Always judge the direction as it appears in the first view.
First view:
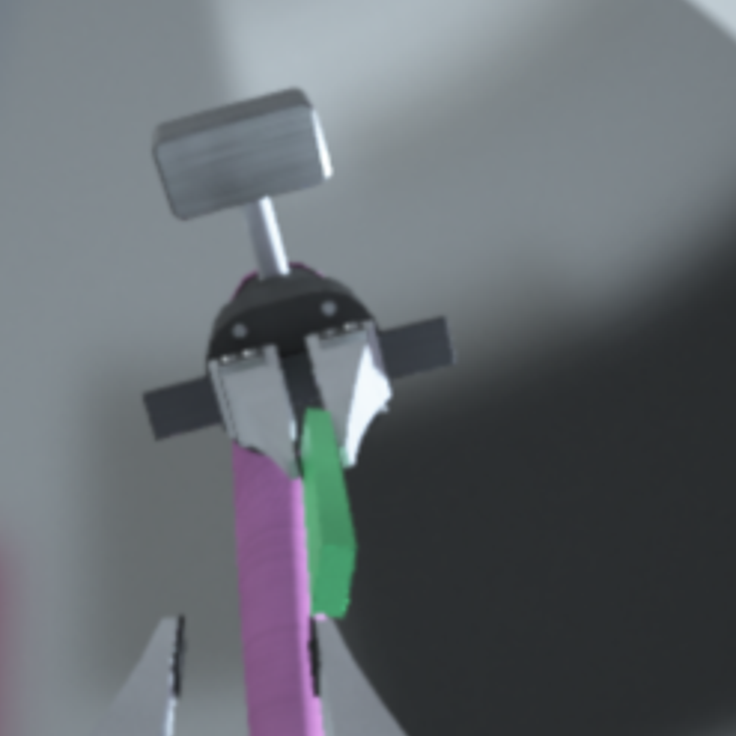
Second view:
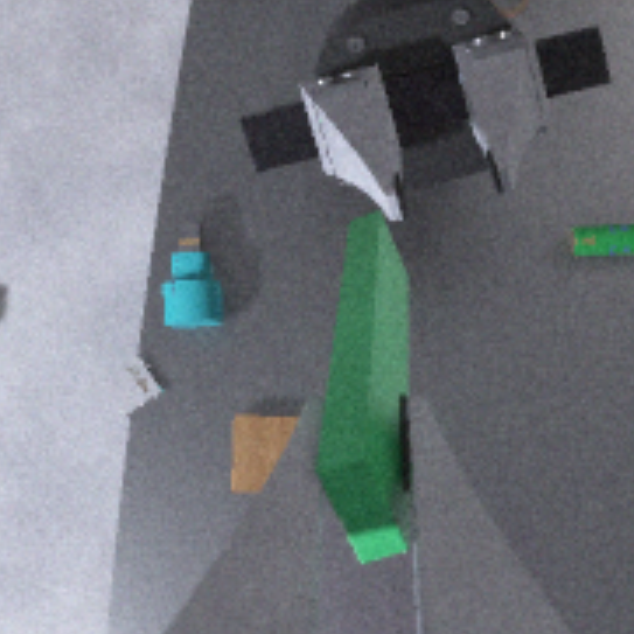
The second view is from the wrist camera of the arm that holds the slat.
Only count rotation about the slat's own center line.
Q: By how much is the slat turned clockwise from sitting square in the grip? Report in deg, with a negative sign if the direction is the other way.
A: 22
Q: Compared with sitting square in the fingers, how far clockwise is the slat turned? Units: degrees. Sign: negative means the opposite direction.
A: 22
